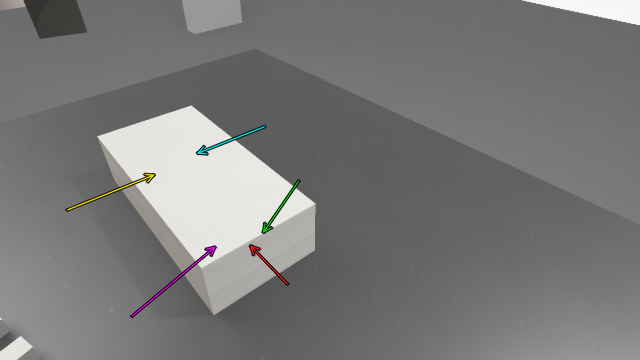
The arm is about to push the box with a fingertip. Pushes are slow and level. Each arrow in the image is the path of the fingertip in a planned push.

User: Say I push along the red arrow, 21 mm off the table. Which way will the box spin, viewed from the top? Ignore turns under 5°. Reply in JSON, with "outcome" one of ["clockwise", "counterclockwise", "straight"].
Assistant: {"outcome": "straight"}
